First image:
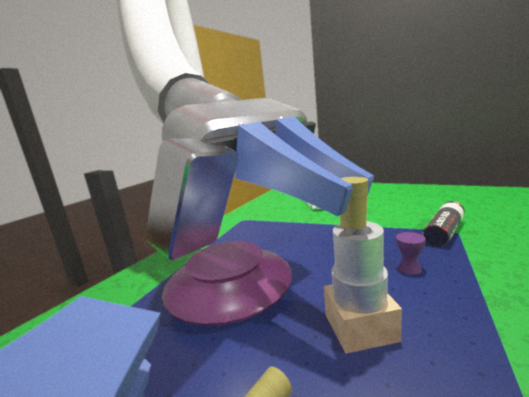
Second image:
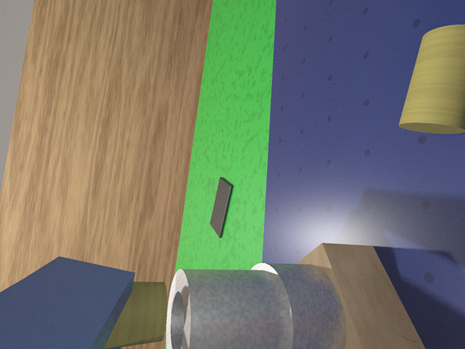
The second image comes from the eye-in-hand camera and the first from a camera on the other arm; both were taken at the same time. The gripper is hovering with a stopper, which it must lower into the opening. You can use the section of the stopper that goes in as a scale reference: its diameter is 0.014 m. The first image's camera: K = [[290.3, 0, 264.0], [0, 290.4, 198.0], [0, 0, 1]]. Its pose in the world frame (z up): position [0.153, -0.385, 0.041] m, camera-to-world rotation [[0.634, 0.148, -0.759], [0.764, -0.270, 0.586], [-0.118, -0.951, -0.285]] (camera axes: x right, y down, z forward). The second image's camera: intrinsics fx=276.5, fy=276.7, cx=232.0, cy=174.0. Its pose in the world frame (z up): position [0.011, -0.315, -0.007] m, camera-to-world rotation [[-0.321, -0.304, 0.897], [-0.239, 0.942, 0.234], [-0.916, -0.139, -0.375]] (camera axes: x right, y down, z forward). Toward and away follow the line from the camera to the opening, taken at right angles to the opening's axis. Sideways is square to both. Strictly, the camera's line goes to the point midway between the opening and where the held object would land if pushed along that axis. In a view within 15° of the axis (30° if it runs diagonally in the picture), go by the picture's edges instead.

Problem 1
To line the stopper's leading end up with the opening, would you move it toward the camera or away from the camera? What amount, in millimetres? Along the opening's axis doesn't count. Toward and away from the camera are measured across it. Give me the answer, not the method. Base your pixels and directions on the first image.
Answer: away, 3.2 mm

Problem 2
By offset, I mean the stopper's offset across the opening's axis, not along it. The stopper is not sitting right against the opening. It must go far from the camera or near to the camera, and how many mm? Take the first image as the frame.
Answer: Far from the camera, by 3.2 mm.

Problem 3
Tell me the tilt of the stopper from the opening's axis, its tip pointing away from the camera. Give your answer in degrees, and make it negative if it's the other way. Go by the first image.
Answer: -1

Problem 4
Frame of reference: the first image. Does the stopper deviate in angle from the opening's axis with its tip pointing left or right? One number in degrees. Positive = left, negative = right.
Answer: 1

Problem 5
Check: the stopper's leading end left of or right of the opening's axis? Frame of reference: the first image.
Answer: left

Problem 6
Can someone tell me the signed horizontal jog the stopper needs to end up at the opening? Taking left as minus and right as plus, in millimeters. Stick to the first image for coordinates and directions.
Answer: +2.2 mm
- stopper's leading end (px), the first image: (353, 224)
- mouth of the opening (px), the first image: (357, 229)
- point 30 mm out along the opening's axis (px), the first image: (356, 175)
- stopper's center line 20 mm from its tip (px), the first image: (352, 188)
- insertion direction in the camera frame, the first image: [0.12, 0.95, 0.28]
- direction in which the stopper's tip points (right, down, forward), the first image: [0.10, 0.96, 0.27]
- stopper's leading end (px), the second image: (162, 310)
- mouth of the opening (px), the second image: (176, 322)
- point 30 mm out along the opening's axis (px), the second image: (39, 330)
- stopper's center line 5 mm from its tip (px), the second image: (141, 311)
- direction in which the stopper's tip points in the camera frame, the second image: [0.92, 0.11, 0.37]
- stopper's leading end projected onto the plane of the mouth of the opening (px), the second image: (179, 309)
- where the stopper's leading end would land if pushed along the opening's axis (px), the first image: (353, 232)

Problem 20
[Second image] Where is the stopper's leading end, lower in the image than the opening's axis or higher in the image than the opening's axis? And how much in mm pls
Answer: higher, 2.8 mm

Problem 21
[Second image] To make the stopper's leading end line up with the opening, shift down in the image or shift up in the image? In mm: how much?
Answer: down, 2.8 mm
